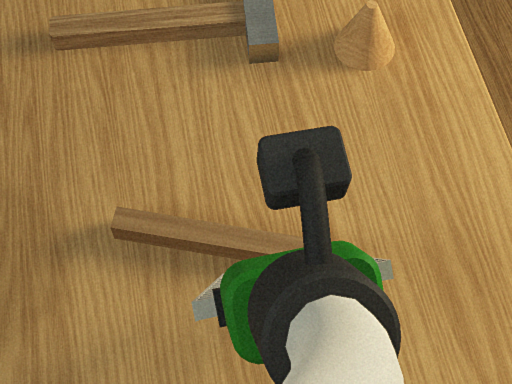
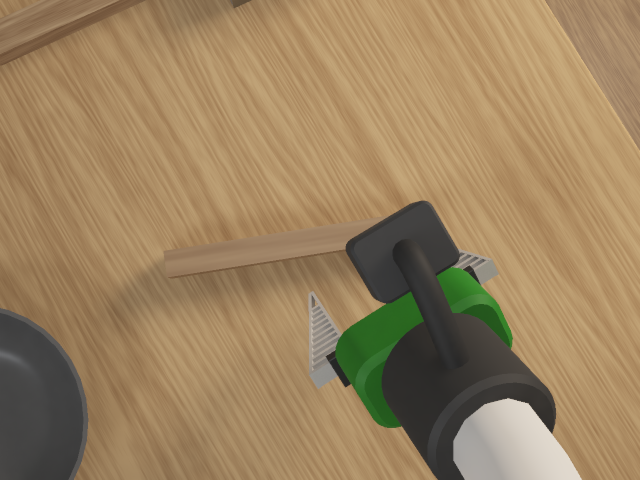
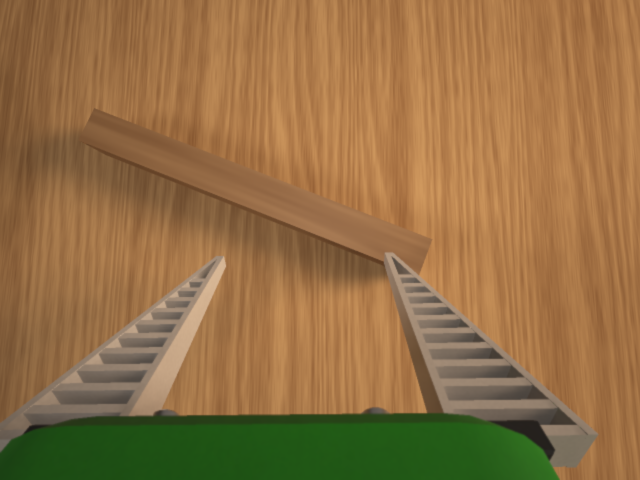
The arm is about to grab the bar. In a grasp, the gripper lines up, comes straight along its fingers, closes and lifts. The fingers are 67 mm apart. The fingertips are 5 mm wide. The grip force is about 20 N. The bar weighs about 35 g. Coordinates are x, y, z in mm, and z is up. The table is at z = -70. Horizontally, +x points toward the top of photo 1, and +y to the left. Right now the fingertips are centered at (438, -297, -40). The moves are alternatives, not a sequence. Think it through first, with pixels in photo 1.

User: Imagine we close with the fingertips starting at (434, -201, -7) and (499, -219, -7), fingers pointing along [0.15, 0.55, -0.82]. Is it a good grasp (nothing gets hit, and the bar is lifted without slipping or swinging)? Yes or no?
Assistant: Open fingertips: (130, 251) and (163, 165)
Their height above the table: 63 mm
Way in: clear.
Between the pads: nothing. They close 52 mm short of it.
Answer: No

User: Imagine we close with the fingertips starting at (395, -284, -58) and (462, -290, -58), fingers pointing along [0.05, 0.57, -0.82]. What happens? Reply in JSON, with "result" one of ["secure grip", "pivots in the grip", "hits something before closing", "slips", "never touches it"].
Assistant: Open fingertips: (257, 333) and (265, 244)
Their height above the table: 12 mm
Way in: a finger hits the bar at (275, 239).
Answer: {"result": "hits something before closing"}

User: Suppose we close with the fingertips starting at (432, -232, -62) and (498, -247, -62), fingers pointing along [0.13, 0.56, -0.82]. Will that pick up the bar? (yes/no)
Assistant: Open fingertips: (183, 285) and (207, 204)
Their height above the table: 8 mm
Way in: clear.
The fingers overlap it by 16 mm from their tips.
Width at the pads: 17 mm
Once gripped, the pads press on it head-on.
Weight: about 35 g
Center of mass: (229, 241)
The pads can hold that.
Answer: yes

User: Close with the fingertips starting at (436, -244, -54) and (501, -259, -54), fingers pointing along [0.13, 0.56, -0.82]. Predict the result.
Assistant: Open fingertips: (200, 276) and (223, 195)
Their height above the table: 16 mm
Way in: clear.
The fingers overlap it by 6 mm from their tips.
Width at the pads: 17 mm
Once gripped, the pads press on it head-on.
Weight: about 35 g
Center of mass: (229, 241)
The pads can hold that.
Answer: It's held firmly, and lifts cleanly.
